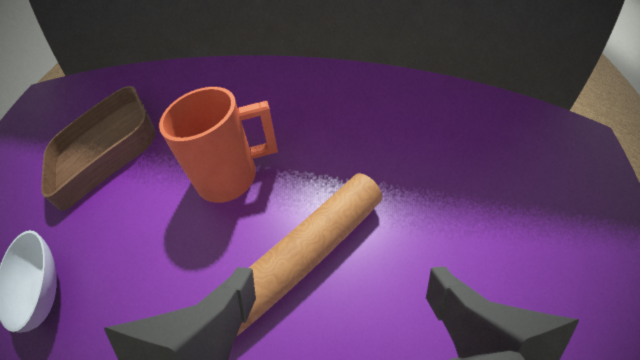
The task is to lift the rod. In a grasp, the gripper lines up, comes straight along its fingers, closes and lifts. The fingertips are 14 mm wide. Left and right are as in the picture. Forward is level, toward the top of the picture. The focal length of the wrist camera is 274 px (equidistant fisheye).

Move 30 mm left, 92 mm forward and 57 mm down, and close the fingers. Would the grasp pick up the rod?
No.

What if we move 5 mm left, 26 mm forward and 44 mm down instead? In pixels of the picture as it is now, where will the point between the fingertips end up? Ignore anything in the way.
(329, 263)

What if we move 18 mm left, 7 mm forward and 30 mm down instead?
(305, 287)

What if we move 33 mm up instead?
(348, 263)

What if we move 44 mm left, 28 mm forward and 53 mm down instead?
(269, 264)

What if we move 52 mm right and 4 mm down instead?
(451, 280)

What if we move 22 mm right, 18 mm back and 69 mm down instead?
(370, 335)

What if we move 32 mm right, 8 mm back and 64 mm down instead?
(387, 318)

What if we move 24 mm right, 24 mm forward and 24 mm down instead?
(382, 253)
